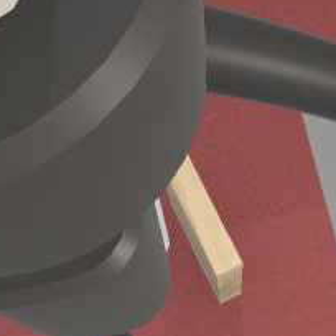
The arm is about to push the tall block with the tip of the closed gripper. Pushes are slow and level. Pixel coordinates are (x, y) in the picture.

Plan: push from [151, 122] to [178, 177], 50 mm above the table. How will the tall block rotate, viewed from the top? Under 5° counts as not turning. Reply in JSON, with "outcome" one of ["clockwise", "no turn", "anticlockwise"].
{"outcome": "no turn"}
